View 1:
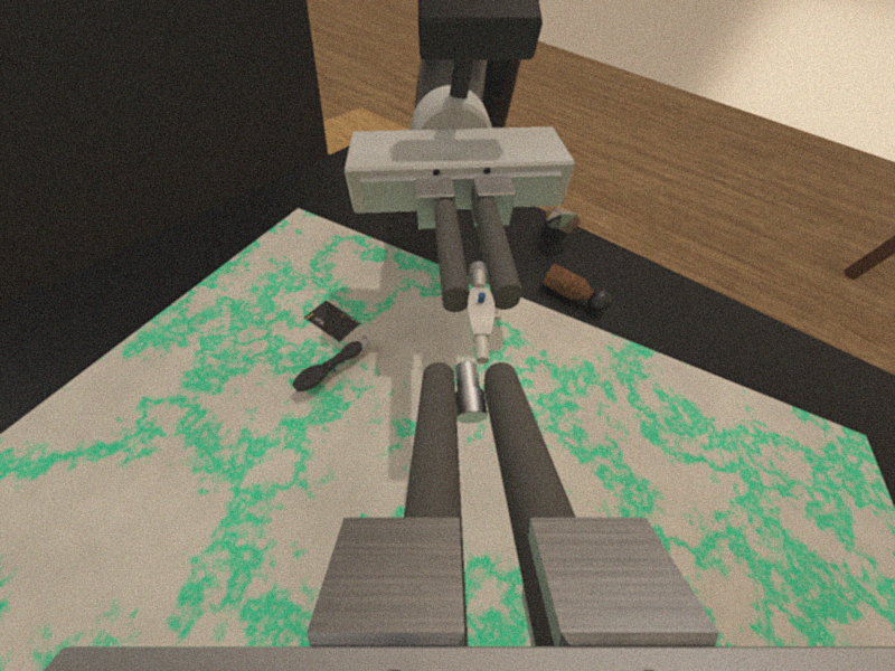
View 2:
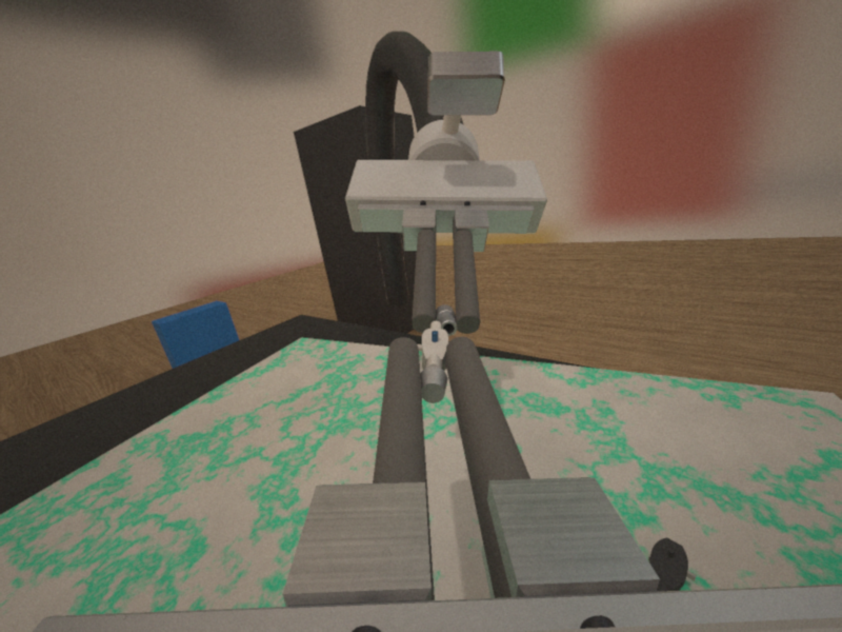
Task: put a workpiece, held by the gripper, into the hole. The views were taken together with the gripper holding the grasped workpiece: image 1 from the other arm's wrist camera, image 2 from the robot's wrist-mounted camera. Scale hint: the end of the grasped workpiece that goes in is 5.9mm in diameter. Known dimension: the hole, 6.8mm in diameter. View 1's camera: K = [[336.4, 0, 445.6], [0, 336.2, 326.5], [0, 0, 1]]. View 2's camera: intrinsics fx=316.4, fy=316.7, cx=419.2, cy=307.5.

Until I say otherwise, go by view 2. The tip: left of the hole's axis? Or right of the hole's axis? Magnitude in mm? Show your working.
Tip at (436, 325), hole at (448, 328)
Gap along the axis ≈ 0.9 mm
Pushed straight in, it lands at (435, 324)
Its miss has a component of 11.5 px left
Scale that way ≈ 1.73 px/mm
Offset = 11.5 / 1.73 = 6.6 mm
Answer: 6.6 mm left
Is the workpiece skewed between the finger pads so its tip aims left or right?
Right
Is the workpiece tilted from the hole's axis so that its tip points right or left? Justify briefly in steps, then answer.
Tip at (436, 325)
50 mm back along its center line: (433, 375)
If it were straight, that would be at (445, 371)
The difference has a component of 12.8 px left
At about 2.34 px/mm, that's 12.8 / 2.34 = 5.5 mm
Its back end leans asin(5.5 / 50) = 6° that way, so its tip points right
Answer: Right
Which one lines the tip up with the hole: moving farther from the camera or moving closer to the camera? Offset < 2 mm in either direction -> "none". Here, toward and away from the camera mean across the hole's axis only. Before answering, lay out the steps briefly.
View 2: tip at (436, 325), hole at (448, 328)
View 1: tip at (482, 360), hole at (465, 366)
Let g be the gap along the axis, d the offset away from view 2's camera, and s the offset to the right in view 2
s ≈ -6.6 mm
In view 2 it looks -3.8 mm out along the axis: 0.41 g + 0.91 d + 0.04 s = -3.8
In view 1 it looks 1.6 mm out along the axis: 0.87 g - 0.46 d + 0.18 s = 1.6
Solving: g = 0.9 mm, d = -4.3 mm
Answer: Farther
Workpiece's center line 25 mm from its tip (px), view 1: (480, 318)
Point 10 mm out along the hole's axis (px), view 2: (450, 335)
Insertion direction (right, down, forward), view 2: [-0.03, -0.34, 0.94]
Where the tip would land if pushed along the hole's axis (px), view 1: (482, 362)
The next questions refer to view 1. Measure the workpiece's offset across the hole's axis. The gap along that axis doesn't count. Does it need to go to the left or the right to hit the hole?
left
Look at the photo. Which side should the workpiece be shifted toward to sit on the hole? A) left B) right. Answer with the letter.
A
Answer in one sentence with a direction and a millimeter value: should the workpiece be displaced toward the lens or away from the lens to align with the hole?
It should be displaced 1.4 mm away from the lens.
